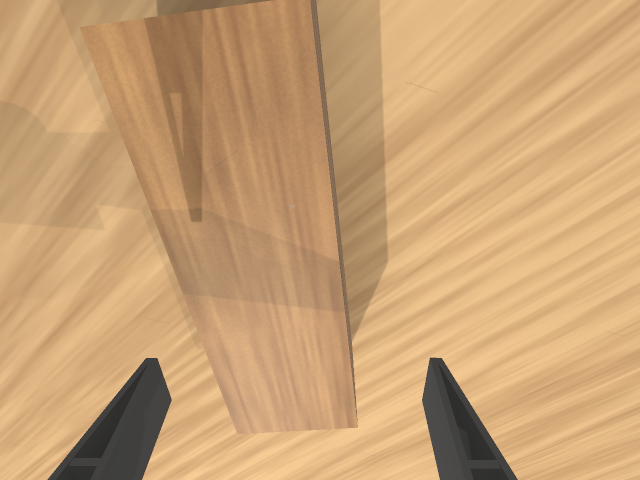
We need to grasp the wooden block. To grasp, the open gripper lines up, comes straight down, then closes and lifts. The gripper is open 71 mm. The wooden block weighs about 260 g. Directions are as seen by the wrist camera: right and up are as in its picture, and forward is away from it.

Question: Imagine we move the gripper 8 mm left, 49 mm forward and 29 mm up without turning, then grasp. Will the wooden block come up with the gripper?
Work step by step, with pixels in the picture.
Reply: Open fingertips: (194, 262) and (372, 261)
Their height above the table: 24 mm
Way in: clear.
The fingers overlap it by 25 mm from their tips.
Width at the pads: 55 mm
Once gripped, the pads press on it about 5° from head-on.
Weight: about 260 g
Center of mass: (270, 248), 7 mm horizontally from the middle of where it's gripped
The pads can hold that.
Answer: Yes.
